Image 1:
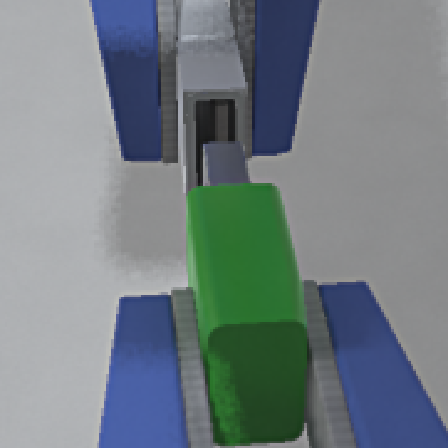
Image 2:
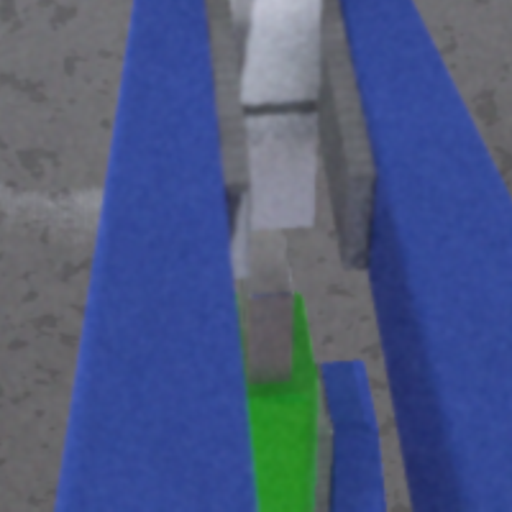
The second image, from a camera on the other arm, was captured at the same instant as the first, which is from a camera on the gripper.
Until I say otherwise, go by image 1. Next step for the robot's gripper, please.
It's lined up and straight, so slide it straight in.
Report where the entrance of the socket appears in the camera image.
(215, 145)
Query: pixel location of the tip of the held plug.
(223, 187)
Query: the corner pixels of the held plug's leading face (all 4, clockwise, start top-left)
(202, 142), (242, 140), (242, 230), (204, 232)
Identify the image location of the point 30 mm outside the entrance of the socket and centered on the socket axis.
(241, 292)
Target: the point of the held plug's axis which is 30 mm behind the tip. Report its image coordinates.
(251, 350)
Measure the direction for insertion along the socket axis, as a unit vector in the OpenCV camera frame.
[-0.13, -0.57, 0.81]
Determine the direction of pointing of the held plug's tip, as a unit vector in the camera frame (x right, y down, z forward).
[-0.13, -0.57, 0.81]
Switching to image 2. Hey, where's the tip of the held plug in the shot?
(265, 252)
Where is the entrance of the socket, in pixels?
(266, 177)
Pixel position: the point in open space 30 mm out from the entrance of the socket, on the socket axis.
(264, 399)
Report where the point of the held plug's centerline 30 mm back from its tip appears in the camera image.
(262, 462)
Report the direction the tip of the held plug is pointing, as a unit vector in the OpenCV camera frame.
[0.02, -0.89, -0.46]
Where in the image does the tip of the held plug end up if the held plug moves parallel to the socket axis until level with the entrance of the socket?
(266, 177)
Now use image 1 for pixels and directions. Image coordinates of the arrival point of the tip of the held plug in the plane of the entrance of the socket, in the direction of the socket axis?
(215, 145)
